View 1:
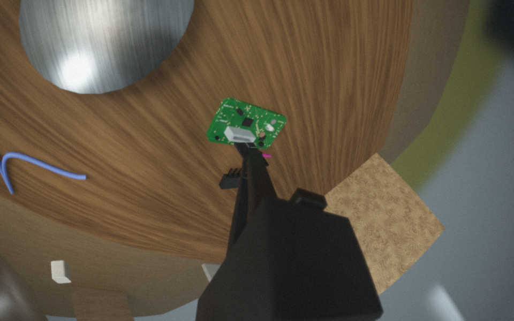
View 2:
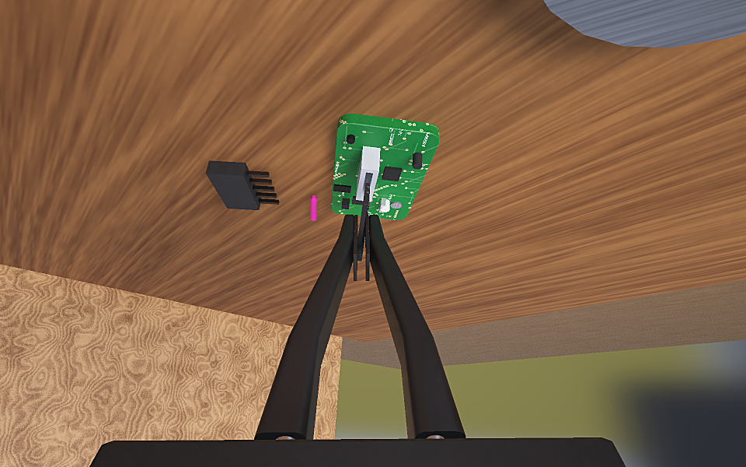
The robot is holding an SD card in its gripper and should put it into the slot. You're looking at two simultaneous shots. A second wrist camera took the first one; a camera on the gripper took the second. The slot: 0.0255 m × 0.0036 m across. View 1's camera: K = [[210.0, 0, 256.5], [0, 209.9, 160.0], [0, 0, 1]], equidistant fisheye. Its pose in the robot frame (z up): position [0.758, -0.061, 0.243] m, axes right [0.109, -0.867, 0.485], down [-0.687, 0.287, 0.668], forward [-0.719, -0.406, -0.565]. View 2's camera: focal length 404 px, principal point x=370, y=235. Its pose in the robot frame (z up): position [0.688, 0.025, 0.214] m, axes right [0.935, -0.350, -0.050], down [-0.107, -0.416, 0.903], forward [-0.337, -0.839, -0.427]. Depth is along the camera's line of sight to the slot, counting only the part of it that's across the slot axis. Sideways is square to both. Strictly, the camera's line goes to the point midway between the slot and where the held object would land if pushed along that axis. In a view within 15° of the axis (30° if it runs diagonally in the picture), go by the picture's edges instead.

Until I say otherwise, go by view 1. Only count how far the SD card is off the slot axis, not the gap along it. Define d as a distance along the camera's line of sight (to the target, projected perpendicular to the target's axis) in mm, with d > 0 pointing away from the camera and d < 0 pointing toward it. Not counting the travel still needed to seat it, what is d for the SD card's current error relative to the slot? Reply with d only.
-3.7
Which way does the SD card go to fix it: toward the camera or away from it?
Away from the camera, 3.7 mm.
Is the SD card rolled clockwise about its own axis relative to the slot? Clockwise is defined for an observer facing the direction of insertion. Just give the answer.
no
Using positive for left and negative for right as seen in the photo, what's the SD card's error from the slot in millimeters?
+1.9 mm
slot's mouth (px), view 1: x=243, y=139
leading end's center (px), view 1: x=243, y=143
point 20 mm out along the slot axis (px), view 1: x=252, y=151
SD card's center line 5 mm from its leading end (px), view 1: x=245, y=146
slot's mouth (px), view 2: x=366, y=186
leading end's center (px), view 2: x=367, y=194
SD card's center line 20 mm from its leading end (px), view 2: x=362, y=230
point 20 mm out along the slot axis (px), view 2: x=364, y=220
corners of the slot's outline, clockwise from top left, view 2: x=366, y=172, x=373, y=173, x=367, y=198, x=360, y=198
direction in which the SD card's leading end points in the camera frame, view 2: [0.12, -0.92, 0.37]
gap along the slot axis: 7.4 mm
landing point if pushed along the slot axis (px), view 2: x=368, y=182
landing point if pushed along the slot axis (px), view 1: x=240, y=138
